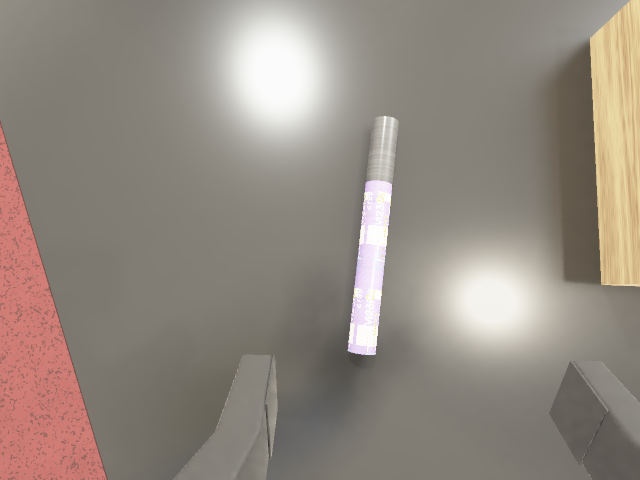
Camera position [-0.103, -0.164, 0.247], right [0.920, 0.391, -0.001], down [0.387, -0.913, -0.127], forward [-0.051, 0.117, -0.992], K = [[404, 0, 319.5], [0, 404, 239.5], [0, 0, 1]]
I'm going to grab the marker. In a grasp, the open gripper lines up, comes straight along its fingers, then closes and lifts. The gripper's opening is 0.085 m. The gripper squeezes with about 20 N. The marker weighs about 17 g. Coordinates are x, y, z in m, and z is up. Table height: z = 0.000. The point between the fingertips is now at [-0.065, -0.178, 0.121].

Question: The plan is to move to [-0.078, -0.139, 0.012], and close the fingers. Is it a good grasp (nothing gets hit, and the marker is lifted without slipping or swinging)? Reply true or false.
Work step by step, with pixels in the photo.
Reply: Open fingertips: [302, 268] and [448, 271]
Their height above the table: 0.012 m
Way in: clear.
The fingers overlap it by 0.013 m from their tips.
Width at the pads: 0.015 m
Once gripped, the pads press on it head-on.
Weight: about 17 g
Center of mass: [373, 232]
The pads can hold that.
Answer: true

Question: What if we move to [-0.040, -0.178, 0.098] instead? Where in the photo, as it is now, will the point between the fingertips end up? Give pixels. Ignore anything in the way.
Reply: [466, 398]

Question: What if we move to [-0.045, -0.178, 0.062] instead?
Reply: [427, 373]

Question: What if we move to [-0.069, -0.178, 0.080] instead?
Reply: [383, 357]

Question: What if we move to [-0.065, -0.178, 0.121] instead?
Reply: [417, 384]
